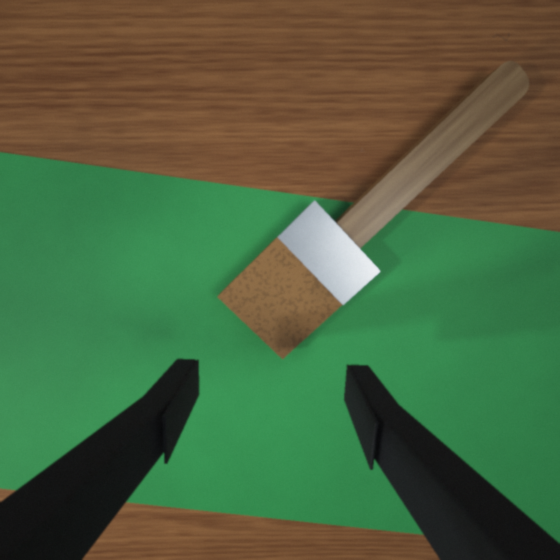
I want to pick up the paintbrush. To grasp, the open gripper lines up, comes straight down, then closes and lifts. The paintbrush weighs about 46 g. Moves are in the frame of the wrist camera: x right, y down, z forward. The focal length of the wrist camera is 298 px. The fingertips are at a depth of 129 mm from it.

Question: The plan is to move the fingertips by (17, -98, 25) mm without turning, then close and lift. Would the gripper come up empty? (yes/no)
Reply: yes
